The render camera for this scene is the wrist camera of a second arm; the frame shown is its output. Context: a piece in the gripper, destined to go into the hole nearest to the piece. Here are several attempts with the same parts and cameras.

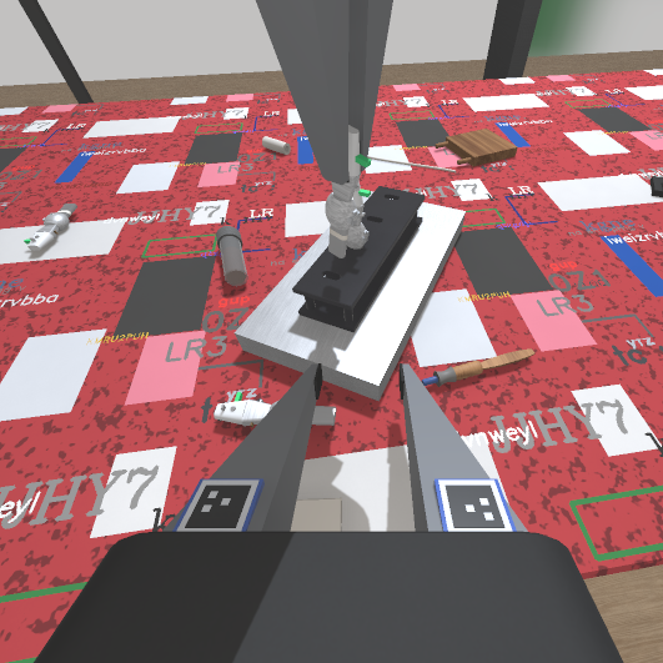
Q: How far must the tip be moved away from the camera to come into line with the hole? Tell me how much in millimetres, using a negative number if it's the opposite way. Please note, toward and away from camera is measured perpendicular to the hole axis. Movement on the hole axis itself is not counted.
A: 2.2
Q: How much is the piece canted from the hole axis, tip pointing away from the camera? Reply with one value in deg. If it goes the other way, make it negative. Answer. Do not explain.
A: 6
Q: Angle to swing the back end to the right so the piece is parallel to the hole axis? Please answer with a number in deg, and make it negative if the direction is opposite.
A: -10
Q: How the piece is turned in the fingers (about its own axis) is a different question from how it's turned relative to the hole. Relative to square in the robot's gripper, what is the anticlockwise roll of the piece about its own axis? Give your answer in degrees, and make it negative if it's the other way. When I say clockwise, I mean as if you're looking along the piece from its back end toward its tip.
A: 0
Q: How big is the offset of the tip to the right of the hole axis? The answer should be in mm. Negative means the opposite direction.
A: 4.4
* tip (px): (336, 253)
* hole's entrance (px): (331, 275)
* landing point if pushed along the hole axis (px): (339, 276)

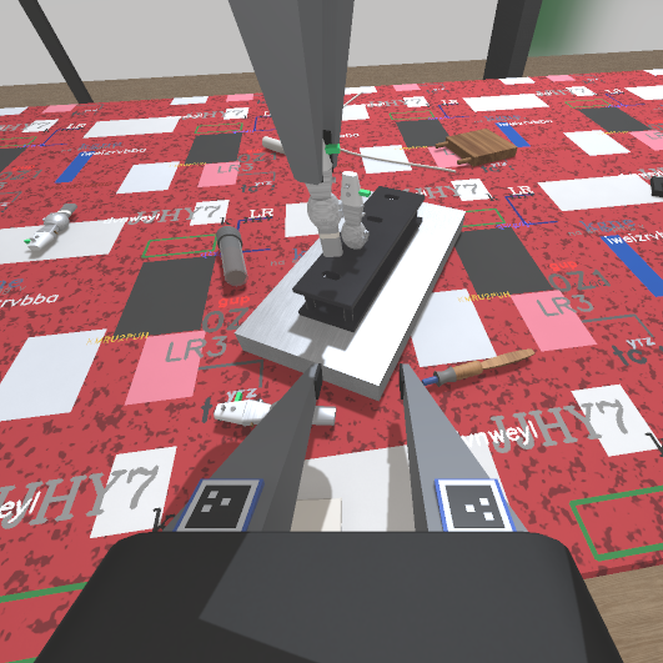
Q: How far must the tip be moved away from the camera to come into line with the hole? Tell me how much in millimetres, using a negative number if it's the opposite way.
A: 4.0
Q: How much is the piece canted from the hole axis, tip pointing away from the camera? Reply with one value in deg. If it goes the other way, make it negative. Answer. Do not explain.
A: 4
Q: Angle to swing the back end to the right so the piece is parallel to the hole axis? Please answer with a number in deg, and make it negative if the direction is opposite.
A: 3
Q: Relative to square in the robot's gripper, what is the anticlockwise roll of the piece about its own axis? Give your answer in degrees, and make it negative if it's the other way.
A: 19
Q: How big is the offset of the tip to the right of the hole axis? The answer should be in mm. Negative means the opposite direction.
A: 2.5
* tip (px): (333, 254)
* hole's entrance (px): (331, 275)
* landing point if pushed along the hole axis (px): (336, 279)

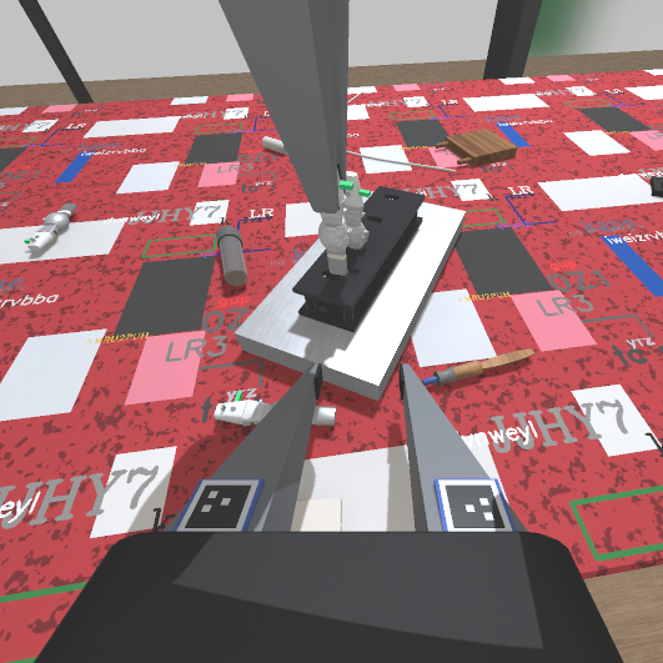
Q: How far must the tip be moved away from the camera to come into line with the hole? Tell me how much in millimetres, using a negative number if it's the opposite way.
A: 2.1
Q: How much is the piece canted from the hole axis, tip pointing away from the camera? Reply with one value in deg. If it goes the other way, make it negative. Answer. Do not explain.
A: 5
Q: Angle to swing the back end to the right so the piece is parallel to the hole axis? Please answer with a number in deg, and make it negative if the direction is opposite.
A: 0
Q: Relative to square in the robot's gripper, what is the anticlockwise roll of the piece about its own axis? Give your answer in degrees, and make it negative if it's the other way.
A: -1
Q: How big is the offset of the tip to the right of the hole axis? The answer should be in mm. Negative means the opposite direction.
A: 4.2
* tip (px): (338, 272)
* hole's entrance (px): (331, 275)
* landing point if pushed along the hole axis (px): (339, 276)

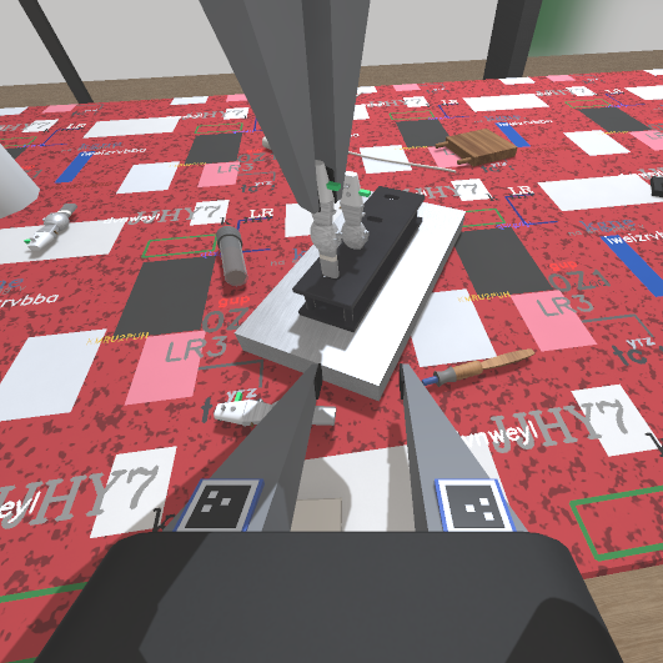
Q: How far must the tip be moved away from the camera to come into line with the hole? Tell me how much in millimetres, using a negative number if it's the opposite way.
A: -0.1
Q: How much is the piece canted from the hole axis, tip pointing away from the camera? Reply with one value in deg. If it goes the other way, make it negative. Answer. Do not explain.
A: 0
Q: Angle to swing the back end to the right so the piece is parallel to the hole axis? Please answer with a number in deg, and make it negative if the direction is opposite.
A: 0
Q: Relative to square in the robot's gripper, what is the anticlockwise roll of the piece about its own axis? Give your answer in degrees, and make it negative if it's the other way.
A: 19
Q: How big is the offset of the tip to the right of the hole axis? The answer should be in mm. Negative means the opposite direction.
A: -0.3
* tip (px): (330, 274)
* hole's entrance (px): (331, 275)
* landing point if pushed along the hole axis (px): (330, 275)

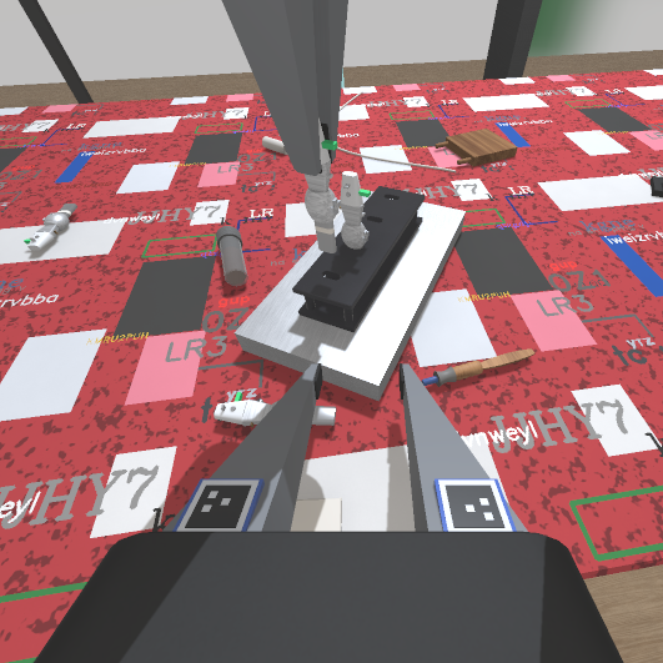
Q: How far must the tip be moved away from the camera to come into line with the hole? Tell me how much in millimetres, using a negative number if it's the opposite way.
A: 0.0
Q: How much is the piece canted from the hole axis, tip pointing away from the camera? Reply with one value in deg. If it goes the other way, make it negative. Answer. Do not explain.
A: 0
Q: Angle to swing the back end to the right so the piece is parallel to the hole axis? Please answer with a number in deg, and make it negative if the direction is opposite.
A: 0
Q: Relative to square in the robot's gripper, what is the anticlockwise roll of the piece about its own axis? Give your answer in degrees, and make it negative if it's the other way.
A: 0
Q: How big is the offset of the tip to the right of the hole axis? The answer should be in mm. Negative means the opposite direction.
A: 0.0
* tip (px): (327, 249)
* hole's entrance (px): (331, 275)
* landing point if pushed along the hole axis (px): (331, 275)

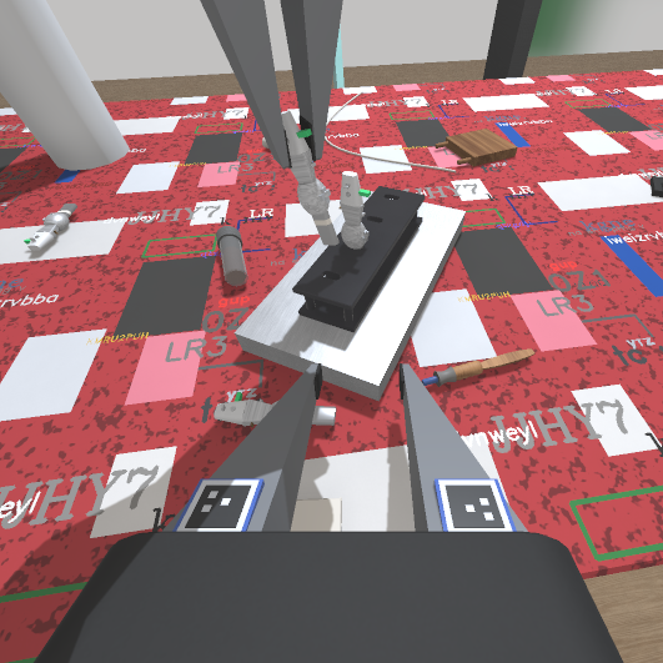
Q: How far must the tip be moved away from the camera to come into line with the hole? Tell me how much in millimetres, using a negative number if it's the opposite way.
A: -6.4
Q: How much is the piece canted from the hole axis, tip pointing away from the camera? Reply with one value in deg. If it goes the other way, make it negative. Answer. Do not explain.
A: -10
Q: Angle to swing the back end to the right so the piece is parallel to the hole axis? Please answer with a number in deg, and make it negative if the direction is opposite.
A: 13
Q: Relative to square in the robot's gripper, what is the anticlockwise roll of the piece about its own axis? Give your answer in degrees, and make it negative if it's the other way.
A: 31
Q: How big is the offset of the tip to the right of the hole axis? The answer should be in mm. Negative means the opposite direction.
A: 2.2
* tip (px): (331, 243)
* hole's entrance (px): (331, 275)
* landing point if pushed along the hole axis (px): (334, 267)

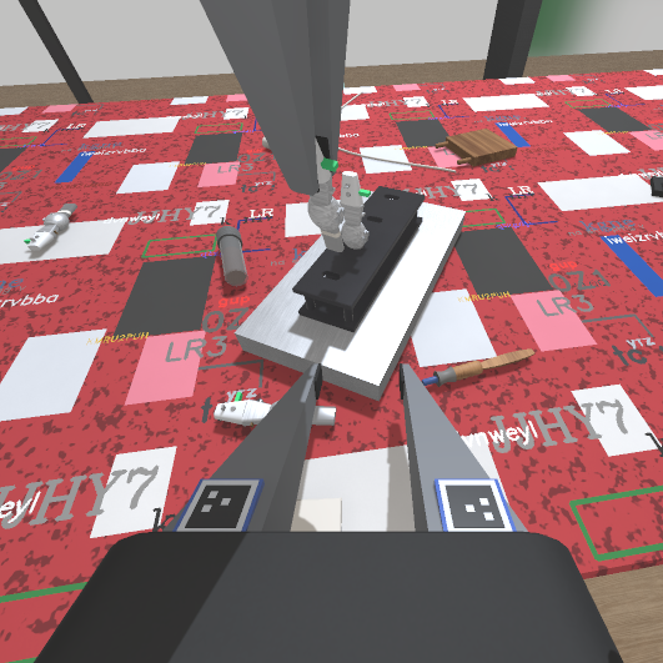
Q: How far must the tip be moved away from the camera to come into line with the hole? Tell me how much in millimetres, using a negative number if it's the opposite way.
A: 2.5
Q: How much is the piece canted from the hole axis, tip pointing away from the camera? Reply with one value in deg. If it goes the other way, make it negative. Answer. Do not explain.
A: 16
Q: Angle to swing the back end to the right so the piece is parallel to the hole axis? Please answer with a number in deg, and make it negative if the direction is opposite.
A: 6
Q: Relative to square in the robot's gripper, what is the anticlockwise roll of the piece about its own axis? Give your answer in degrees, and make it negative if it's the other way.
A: 1
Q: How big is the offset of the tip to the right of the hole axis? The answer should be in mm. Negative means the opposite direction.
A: 3.8
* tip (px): (335, 247)
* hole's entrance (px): (331, 275)
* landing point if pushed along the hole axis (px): (338, 277)

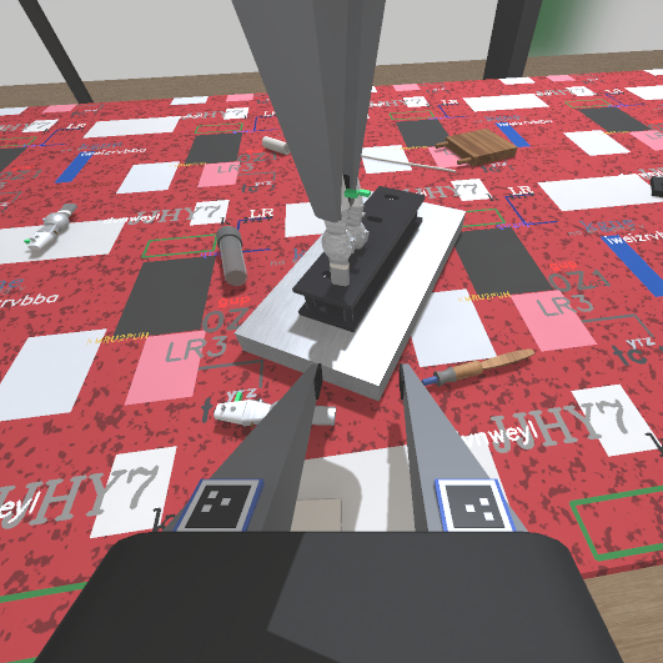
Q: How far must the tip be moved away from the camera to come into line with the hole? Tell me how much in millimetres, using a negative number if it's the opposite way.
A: 7.9
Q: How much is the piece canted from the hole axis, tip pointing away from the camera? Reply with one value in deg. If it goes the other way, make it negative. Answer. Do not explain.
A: 1
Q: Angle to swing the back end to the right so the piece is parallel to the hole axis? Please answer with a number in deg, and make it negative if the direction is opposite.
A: -2
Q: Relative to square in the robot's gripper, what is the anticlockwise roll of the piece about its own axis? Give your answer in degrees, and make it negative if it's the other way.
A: 10
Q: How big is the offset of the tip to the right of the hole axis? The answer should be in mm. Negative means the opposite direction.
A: 4.4
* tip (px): (340, 282)
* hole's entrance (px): (331, 275)
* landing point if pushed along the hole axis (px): (340, 283)
